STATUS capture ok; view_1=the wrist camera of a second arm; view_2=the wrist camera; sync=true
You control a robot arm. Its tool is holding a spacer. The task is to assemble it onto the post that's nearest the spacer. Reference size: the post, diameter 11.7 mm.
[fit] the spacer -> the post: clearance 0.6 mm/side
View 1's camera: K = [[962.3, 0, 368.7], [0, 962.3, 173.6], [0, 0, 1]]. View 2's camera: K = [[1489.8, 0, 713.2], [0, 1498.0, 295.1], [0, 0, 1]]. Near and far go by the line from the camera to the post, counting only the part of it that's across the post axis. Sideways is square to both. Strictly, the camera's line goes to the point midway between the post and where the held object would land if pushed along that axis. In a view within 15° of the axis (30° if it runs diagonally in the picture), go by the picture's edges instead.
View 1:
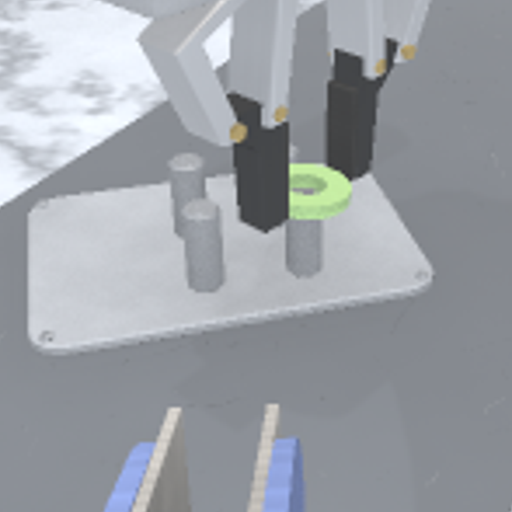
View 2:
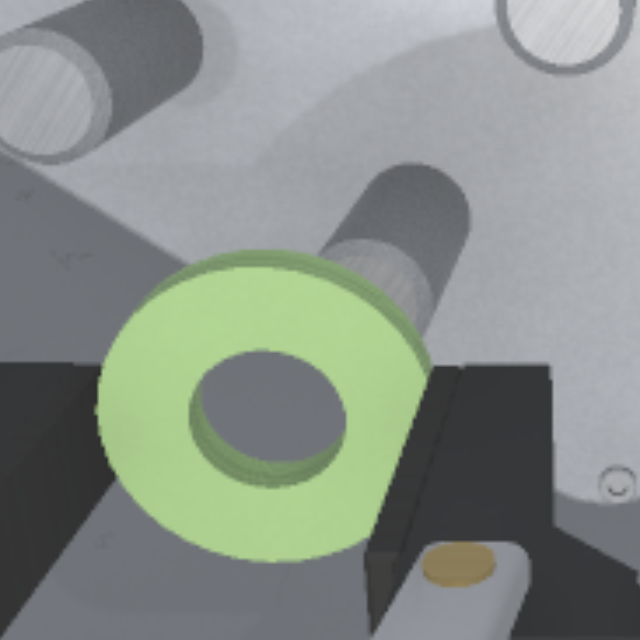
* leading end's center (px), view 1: (304, 197)
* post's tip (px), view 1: (303, 193)
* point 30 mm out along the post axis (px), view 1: (301, 104)
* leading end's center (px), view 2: (277, 396)
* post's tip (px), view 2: (364, 306)
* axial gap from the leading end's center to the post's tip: 4.1 mm
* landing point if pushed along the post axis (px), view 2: (288, 378)
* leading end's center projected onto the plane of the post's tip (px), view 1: (304, 209)
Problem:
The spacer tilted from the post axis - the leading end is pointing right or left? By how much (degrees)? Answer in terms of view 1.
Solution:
left, 5°
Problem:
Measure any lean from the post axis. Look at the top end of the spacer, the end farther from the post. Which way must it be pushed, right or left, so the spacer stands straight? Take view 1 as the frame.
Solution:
Left
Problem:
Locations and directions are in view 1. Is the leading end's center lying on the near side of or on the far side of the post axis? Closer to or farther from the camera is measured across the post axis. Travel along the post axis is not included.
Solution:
near side
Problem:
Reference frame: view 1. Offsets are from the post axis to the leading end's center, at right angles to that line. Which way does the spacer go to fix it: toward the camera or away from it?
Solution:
Away from the camera, 9.9 mm.
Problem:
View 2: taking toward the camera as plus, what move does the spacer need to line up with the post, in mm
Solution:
+9.6 mm
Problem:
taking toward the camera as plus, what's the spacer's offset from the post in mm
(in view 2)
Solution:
-9.6 mm
